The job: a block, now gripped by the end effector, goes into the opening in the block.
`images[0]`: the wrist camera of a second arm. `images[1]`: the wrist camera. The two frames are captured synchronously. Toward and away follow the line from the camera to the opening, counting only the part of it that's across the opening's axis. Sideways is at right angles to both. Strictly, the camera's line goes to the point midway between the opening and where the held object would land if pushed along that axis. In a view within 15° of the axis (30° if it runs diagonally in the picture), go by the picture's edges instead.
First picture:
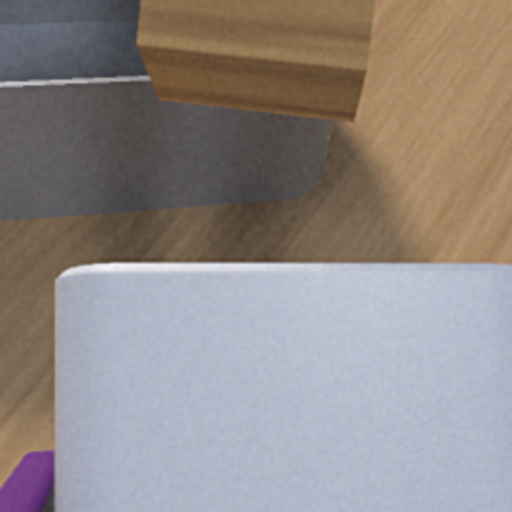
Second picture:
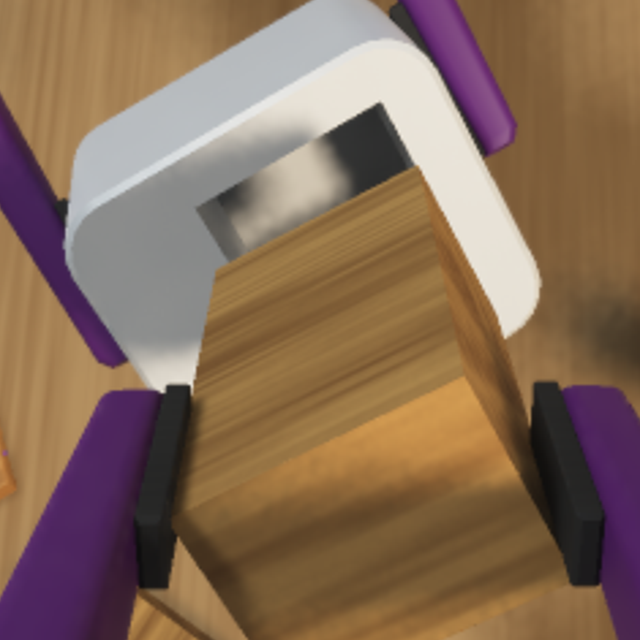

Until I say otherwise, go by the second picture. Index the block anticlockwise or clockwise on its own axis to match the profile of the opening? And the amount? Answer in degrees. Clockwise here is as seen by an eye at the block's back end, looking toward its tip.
0°
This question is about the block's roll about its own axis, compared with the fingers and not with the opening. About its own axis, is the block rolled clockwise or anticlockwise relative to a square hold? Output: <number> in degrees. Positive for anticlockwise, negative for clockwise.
+28
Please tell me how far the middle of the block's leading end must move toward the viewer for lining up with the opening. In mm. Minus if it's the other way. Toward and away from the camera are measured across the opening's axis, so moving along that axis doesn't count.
+0.3
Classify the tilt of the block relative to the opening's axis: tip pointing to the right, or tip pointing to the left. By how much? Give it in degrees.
right, 7°
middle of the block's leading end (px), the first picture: [254, 86]
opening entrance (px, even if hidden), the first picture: [254, 291]
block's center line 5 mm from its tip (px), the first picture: [258, 45]
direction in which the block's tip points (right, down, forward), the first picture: [-0.11, 0.99, 0.05]
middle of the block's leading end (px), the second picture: [357, 292]
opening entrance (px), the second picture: [328, 225]
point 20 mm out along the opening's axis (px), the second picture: [349, 274]
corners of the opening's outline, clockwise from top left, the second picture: [194, 208], [381, 100], [456, 242], [278, 342]
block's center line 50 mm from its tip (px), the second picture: [370, 493]
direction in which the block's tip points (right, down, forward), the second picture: [0.00, -0.43, 0.90]
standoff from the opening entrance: 25.6 mm
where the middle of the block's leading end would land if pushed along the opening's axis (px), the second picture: [329, 227]
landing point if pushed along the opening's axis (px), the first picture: [254, 292]
